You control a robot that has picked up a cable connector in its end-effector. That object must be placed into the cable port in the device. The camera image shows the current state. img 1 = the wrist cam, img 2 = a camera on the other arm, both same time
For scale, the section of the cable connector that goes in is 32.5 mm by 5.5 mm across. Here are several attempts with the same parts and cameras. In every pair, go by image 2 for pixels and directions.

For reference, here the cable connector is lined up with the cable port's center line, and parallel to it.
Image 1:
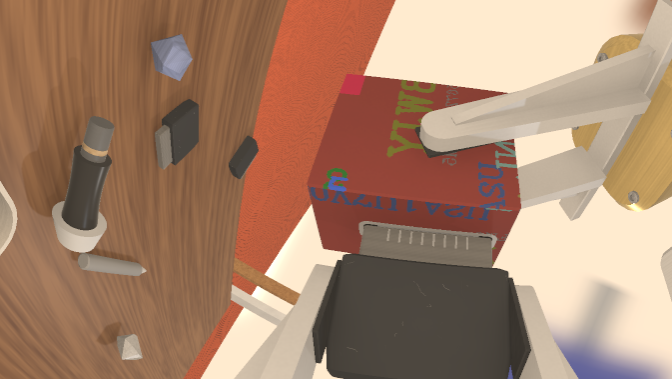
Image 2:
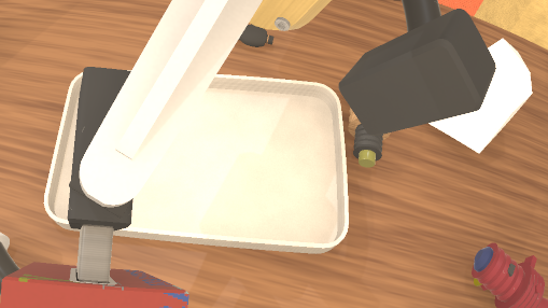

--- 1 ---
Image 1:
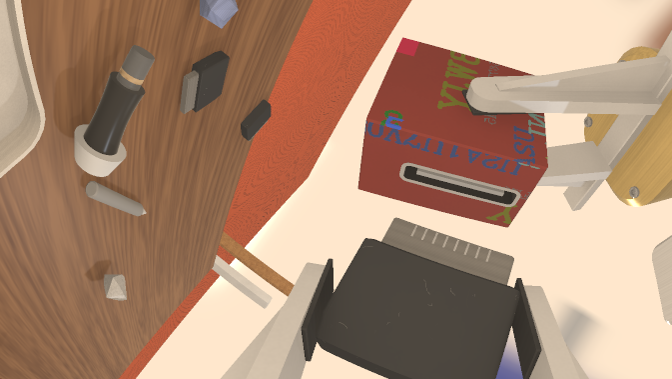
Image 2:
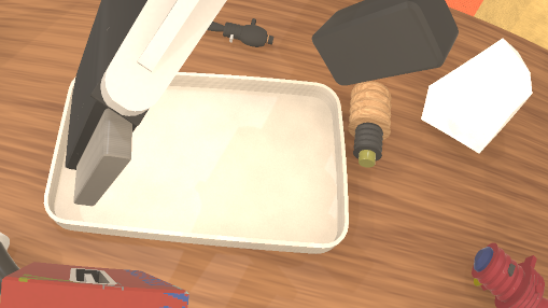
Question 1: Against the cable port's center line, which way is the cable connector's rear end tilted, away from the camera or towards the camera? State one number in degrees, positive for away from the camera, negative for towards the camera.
11

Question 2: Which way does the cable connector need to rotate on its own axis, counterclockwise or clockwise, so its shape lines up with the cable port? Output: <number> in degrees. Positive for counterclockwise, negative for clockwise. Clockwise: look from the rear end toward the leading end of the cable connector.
-9

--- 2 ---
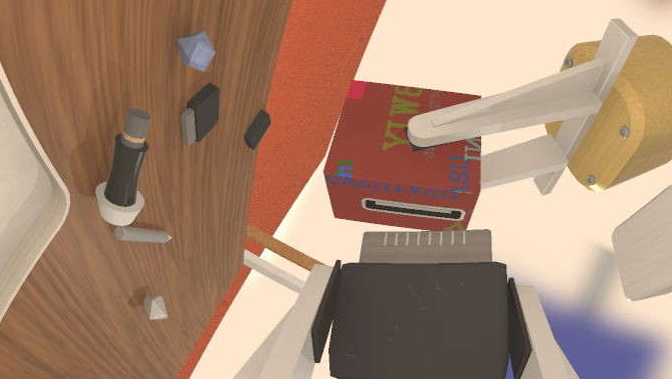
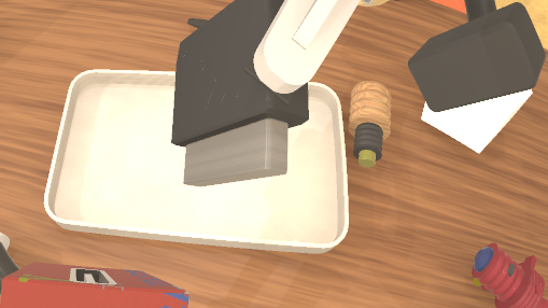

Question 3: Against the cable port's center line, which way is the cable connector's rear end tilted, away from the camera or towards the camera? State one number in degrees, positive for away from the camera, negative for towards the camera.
-1

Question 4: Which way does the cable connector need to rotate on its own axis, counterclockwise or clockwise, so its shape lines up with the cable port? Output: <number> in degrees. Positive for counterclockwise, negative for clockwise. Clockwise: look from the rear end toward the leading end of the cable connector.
-14
